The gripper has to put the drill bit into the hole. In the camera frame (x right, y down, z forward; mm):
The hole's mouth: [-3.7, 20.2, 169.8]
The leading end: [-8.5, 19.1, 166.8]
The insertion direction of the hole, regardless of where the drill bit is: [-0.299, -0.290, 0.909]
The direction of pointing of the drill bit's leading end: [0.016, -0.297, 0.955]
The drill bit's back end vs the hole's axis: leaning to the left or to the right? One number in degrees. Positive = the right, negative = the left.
-18
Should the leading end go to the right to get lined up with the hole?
Yes
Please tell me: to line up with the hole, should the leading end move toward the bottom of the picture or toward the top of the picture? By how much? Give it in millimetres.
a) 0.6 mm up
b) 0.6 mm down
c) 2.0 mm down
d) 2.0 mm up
c
